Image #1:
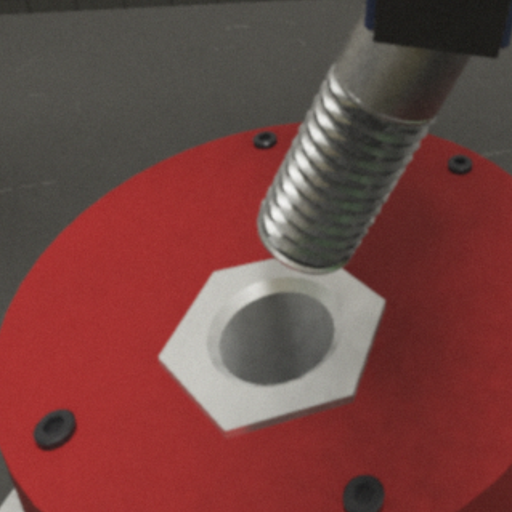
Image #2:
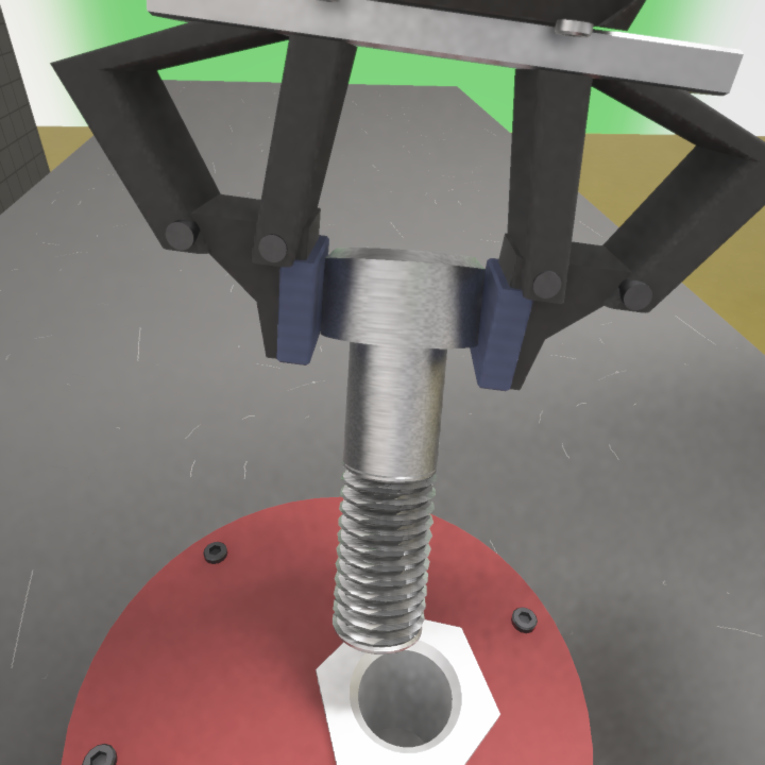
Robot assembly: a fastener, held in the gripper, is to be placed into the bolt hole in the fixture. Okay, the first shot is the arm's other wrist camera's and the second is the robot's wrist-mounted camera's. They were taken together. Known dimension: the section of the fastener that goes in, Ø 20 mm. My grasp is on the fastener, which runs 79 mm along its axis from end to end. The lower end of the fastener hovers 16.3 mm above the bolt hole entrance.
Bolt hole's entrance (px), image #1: [276, 327]
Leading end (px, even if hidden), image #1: [304, 234]
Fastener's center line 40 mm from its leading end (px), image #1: [394, 71]
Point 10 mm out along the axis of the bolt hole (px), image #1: [271, 287]
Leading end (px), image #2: [377, 627]
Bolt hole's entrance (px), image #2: [405, 691]
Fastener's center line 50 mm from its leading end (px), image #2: [394, 402]
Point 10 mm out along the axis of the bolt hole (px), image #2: [408, 668]
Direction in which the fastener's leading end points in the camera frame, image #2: [-0.07, 0.98, 0.17]
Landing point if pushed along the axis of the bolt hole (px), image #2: [375, 666]
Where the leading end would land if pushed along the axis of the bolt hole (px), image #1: [311, 298]
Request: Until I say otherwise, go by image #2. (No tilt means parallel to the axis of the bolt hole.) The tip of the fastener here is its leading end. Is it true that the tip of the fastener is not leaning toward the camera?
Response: No
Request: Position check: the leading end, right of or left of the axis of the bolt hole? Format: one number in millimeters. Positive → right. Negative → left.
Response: -7
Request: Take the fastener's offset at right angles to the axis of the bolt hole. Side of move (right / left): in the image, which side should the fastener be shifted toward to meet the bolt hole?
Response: Right
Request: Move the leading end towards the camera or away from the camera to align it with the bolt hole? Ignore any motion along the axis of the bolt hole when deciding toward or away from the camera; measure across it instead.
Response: Towards
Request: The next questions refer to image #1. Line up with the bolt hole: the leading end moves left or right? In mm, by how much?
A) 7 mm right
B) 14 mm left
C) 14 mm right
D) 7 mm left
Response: D
